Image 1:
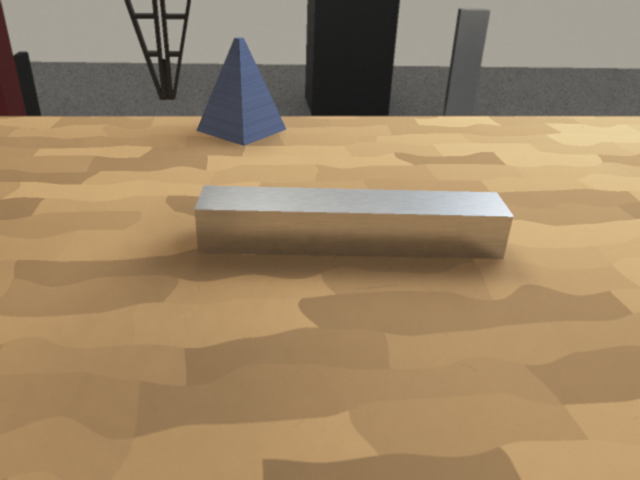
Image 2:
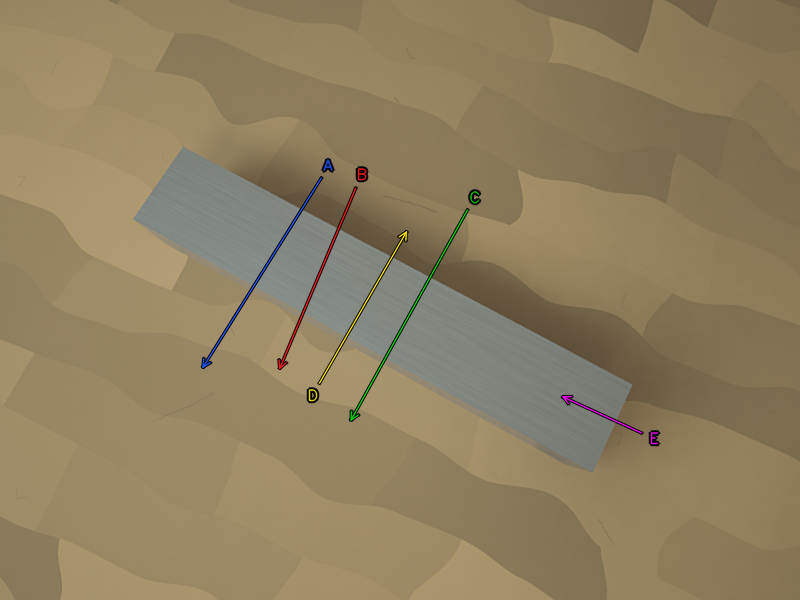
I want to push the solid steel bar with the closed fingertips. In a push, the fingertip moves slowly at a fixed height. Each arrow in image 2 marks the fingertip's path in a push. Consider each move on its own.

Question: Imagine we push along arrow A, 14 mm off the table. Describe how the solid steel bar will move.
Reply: It slides, and turns counterclockwise by about 40° (seen from above).

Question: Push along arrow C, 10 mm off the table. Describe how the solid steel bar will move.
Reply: It slides, and turns clockwise by about 35° (seen from above).
